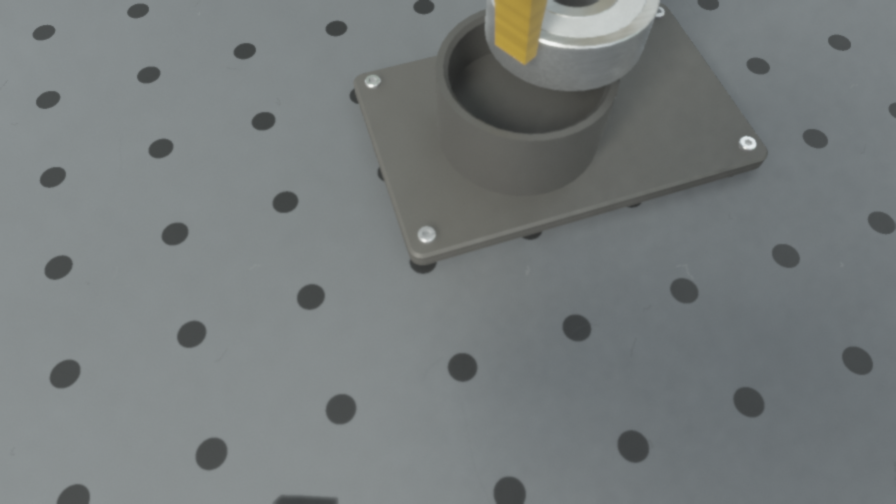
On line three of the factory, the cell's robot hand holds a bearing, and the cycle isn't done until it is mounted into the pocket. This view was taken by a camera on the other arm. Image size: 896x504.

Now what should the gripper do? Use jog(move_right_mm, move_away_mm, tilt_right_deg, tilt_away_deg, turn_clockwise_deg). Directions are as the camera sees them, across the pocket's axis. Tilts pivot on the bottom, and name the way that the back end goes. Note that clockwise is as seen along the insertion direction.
jog(-7.2, -8.8, 0, 0, 0)
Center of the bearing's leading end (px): (564, 30)
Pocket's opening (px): (527, 67)
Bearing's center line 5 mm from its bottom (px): (567, 13)
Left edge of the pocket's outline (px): (449, 55)
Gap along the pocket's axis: 5 mm
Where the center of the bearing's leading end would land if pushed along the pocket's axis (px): (561, 45)
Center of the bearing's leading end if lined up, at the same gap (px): (529, 52)
